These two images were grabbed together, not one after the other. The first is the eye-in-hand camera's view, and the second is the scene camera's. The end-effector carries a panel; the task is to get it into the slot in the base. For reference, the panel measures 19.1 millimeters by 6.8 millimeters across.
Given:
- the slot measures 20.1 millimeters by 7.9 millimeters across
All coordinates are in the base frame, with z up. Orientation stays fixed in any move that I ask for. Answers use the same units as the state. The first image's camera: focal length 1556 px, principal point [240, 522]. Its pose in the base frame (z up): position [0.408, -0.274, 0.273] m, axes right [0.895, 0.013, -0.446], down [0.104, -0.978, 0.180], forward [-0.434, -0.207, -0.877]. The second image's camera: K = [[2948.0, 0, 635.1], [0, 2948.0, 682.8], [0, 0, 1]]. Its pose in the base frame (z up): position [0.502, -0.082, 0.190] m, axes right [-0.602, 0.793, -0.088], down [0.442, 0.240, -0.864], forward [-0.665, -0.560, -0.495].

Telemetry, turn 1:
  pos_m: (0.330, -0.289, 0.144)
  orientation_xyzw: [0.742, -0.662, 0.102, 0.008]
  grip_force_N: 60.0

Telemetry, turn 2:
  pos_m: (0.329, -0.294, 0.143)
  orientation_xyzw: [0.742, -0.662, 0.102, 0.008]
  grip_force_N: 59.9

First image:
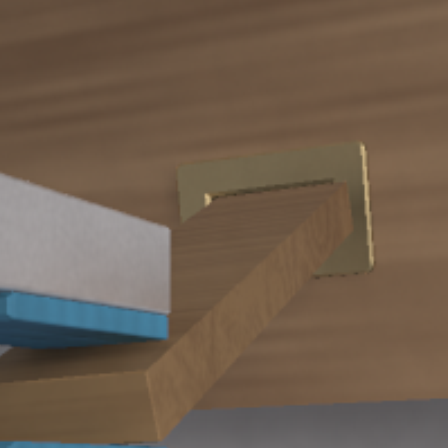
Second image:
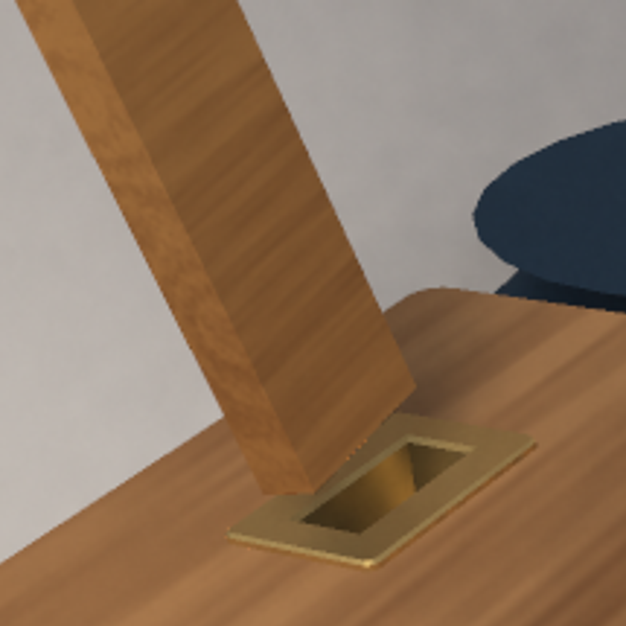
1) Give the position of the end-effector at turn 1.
(0.330, -0.289, 0.144)

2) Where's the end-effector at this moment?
(0.329, -0.294, 0.143)

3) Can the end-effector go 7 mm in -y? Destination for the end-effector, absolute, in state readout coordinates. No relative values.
(0.329, -0.301, 0.143)
